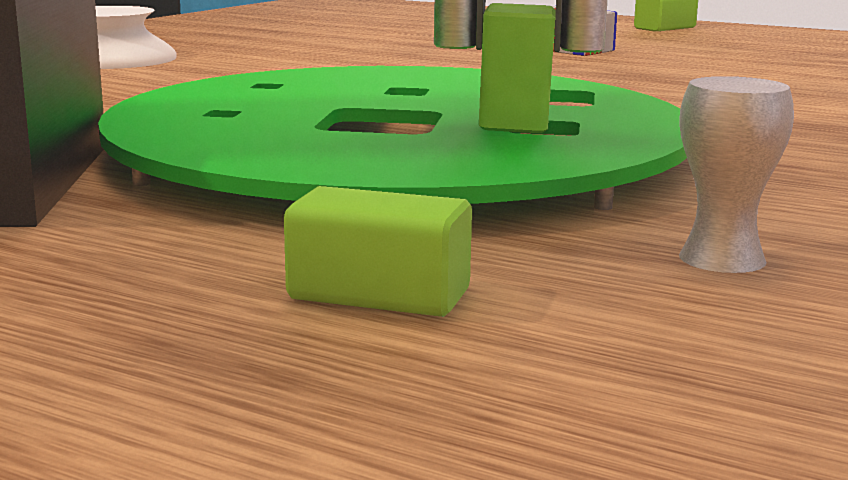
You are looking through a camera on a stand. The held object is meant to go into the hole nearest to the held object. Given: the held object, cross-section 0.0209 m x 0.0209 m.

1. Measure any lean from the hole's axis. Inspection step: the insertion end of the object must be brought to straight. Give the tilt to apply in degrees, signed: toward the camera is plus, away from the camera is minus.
2°
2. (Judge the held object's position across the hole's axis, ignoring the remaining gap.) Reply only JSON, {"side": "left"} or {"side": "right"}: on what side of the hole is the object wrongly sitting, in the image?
{"side": "left"}
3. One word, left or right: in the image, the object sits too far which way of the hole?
left
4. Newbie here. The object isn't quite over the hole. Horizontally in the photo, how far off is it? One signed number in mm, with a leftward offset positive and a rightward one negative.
+9 mm
